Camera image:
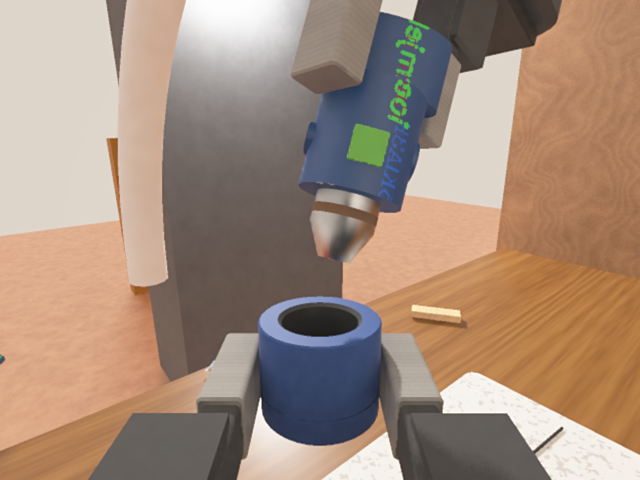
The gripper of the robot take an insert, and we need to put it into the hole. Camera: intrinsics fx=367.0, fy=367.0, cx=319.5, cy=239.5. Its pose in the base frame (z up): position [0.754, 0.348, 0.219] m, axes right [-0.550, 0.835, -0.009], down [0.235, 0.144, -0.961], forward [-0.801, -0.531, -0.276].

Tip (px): (333, 259)
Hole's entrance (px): (319, 317)
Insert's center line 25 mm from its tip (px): (357, 166)
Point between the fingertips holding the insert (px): (373, 116)
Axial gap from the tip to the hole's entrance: 0.0133 m
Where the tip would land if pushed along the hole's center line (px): (333, 308)

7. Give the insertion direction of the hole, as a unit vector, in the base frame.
[0.07, 0.03, -1.00]

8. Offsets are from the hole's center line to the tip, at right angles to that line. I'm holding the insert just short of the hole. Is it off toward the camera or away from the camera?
It's off away from the camera.

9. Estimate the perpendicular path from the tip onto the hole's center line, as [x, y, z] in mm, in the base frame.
[7.0, 0.5, 0.5]

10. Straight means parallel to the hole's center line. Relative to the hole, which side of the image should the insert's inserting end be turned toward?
Right

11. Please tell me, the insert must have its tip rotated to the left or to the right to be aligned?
To the right.

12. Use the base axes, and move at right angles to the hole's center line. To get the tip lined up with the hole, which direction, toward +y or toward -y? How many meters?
0.0005 m +y

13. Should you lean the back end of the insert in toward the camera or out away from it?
toward

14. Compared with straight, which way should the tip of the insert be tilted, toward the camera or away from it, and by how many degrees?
Away from the camera, 15°

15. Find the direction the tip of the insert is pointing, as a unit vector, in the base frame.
[0.40, -0.05, -0.92]
